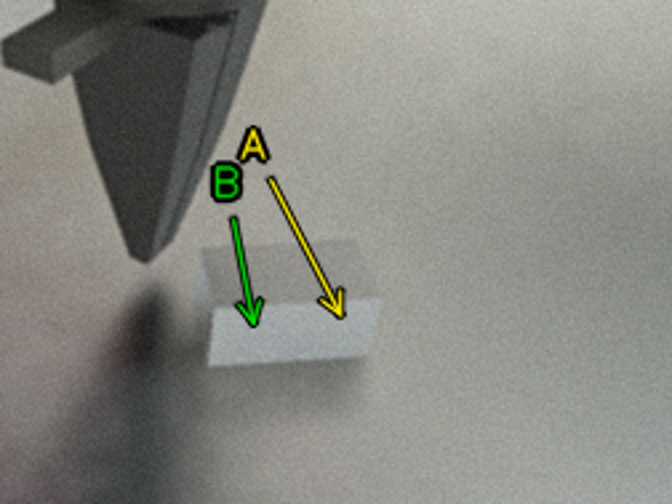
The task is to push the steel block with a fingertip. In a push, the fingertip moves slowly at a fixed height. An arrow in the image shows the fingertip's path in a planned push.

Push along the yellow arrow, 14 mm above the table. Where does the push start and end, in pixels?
From (270, 179) to (340, 314)

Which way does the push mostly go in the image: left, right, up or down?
down

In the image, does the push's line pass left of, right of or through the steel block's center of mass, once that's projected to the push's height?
Right of it

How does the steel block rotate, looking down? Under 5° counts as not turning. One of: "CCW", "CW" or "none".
CW
